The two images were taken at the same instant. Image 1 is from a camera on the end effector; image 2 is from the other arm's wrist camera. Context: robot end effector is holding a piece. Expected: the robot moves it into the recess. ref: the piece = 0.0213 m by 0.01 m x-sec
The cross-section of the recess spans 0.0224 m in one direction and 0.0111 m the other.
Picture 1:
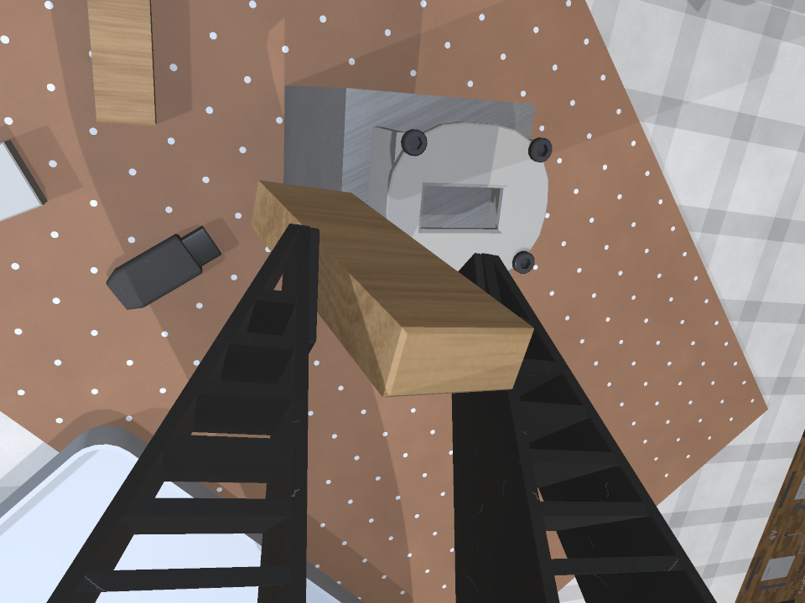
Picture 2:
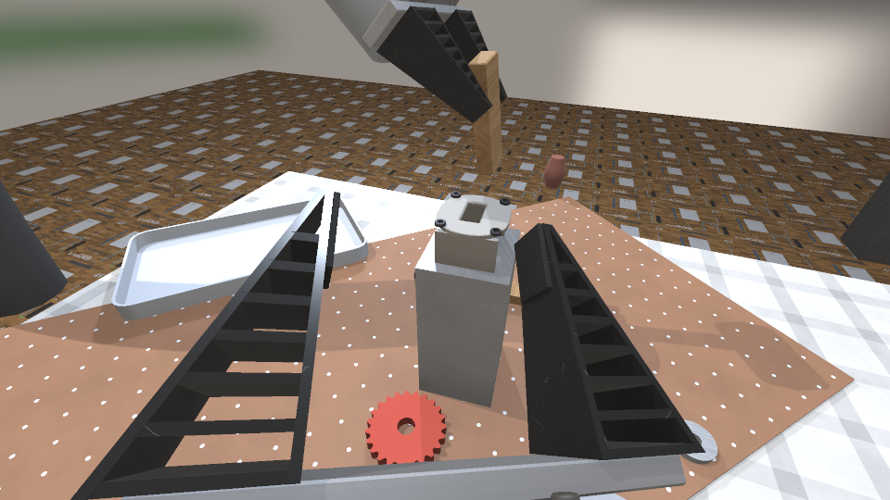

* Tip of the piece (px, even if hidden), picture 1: (301, 208)
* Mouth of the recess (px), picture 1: (464, 208)
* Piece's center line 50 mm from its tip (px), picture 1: (405, 307)
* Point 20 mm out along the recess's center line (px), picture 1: (499, 225)
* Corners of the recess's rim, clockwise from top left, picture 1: (425, 186), (505, 188), (499, 230), (421, 229)
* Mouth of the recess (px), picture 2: (473, 211)
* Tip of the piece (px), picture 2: (490, 166)
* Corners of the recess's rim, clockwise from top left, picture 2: (468, 201), (486, 203), (479, 222), (459, 219)
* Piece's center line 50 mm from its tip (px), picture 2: (485, 88)
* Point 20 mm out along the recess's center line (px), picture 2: (475, 179)
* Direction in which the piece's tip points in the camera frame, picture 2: [0.13, 0.73, 0.67]
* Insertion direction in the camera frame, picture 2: [-0.02, 0.82, 0.58]
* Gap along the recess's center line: 10.2 mm
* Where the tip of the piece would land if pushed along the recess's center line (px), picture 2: (489, 180)
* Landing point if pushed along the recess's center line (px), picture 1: (294, 199)
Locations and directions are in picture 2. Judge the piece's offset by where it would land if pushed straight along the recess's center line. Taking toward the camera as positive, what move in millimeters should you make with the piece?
43.2 mm
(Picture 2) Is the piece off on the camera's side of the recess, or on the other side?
the other side
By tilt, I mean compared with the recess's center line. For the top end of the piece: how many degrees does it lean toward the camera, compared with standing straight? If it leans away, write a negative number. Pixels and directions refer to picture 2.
+8.0°
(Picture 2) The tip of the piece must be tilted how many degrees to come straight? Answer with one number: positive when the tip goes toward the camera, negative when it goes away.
+8.0°
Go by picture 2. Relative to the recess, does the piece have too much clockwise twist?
Yes.
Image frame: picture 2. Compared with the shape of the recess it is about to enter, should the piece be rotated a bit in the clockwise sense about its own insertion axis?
No
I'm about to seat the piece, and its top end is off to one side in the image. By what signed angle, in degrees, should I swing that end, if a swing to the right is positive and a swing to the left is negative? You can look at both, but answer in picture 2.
8.1°
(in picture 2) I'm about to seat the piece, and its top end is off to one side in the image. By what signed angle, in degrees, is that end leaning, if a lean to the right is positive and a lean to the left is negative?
-8.1°
